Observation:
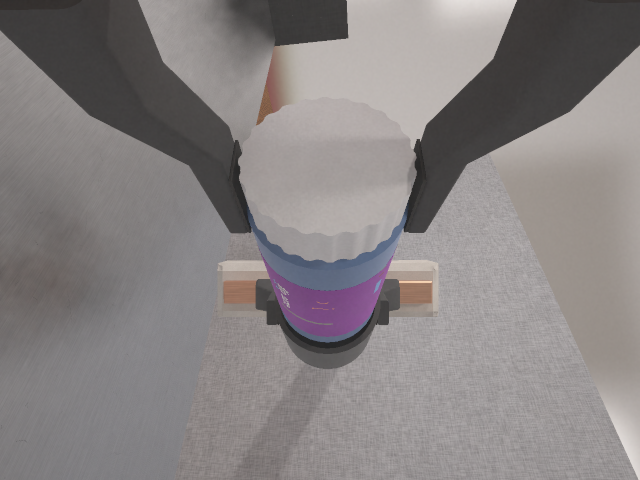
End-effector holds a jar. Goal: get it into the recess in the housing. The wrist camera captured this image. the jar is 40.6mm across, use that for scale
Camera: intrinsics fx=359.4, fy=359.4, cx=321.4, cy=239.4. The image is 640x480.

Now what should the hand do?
It's lined up and straight, so guide it straight in.

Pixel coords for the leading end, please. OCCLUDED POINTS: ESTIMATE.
(327,295)

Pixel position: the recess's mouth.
(327,299)

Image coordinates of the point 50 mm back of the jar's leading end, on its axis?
(327,239)

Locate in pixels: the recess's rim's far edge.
(327,256)

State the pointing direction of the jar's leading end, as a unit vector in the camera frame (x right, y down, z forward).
[0.01, 0.48, 0.88]

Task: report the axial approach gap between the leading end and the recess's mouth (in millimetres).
6 mm

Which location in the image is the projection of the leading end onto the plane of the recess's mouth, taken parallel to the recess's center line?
(327,299)

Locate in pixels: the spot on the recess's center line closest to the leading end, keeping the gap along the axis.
(327,295)
